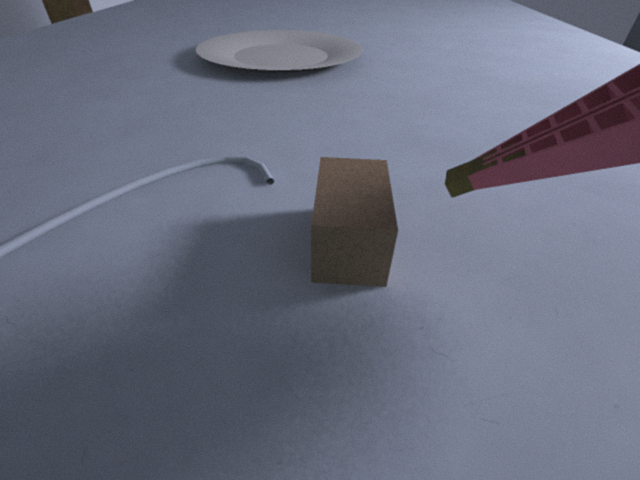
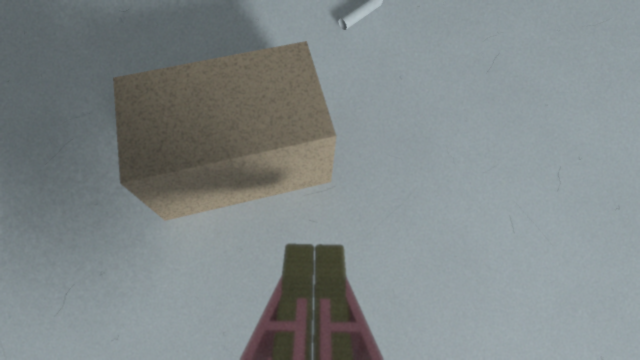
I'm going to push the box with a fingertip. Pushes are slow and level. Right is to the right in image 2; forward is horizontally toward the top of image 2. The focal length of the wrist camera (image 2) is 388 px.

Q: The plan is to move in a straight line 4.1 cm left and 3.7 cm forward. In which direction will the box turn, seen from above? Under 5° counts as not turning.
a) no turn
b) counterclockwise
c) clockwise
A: c
